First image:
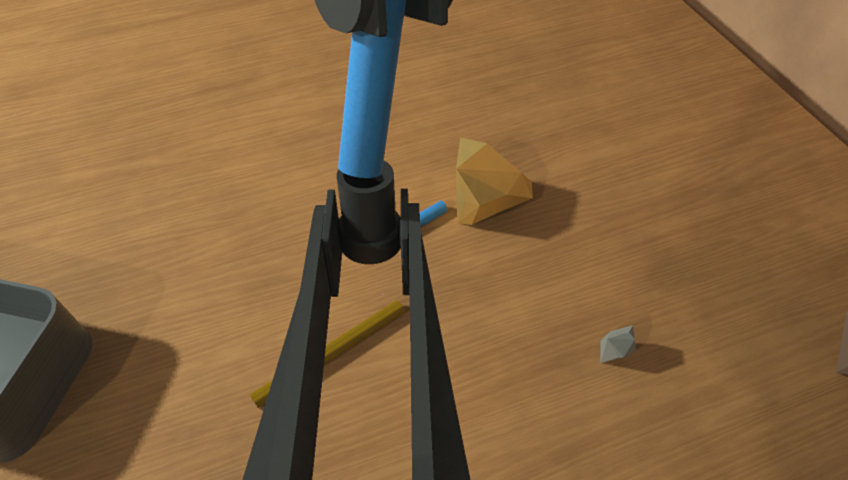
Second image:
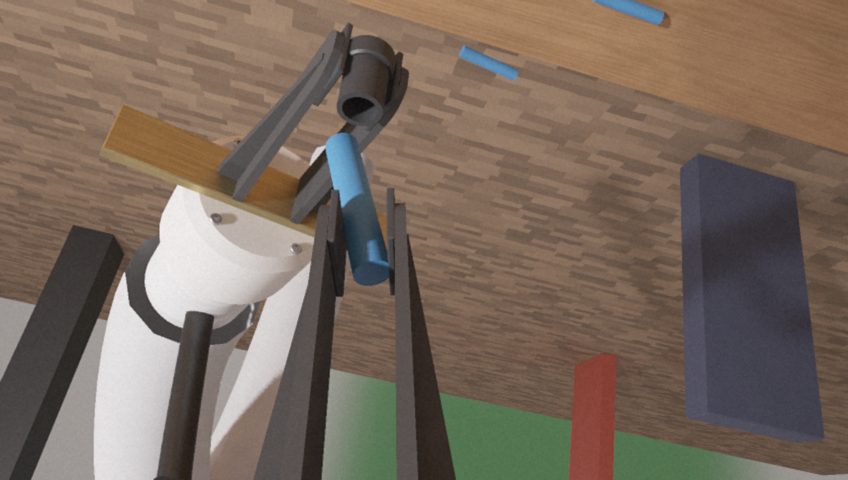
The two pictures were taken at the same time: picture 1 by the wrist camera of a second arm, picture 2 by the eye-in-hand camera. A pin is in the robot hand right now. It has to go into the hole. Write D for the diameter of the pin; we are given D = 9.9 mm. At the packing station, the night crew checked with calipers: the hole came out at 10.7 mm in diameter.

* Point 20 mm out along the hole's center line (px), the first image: (358, 103)
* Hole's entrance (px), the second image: (359, 109)
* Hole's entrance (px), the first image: (365, 174)
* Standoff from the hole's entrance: 8.5 mm
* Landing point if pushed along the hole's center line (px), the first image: (362, 197)
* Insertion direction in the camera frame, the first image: [0.00, 0.70, 0.71]
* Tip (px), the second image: (341, 146)
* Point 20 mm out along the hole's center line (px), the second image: (350, 161)
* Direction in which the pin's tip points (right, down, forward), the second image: [-0.24, -0.72, 0.65]
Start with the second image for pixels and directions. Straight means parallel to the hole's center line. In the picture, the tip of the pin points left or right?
left
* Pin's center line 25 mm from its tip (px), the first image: (374, 56)
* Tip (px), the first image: (360, 169)
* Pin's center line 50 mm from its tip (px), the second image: (372, 271)
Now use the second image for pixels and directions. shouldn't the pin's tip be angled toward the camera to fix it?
yes
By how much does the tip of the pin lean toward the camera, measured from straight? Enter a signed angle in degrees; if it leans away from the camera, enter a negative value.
-14°
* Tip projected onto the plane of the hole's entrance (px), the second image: (345, 125)
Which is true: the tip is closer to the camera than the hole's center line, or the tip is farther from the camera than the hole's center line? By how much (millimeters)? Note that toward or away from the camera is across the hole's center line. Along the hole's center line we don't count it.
Farther, 8.0 mm
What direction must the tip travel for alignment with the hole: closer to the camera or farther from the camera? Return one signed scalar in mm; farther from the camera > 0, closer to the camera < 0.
-8.0
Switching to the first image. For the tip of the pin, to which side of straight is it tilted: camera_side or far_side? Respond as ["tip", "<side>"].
["tip", "camera_side"]
